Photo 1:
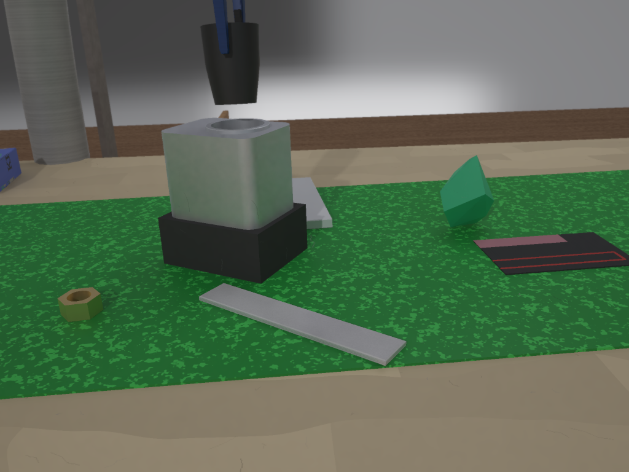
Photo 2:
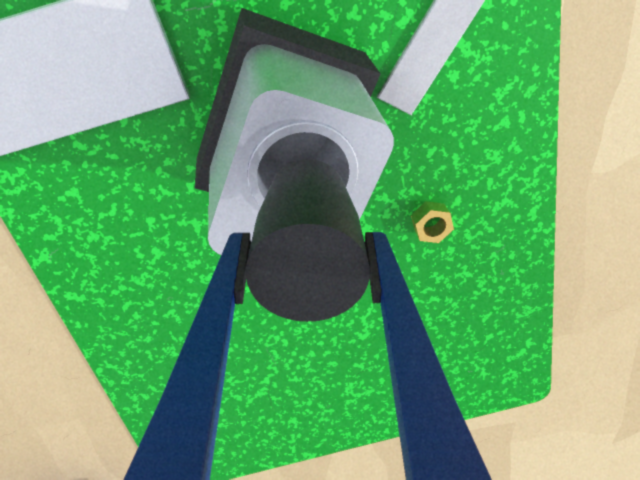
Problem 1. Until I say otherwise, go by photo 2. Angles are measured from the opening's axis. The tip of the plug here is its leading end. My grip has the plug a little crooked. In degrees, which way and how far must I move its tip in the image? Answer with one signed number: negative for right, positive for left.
7°
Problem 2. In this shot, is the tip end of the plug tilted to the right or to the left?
It's tilted to the right.
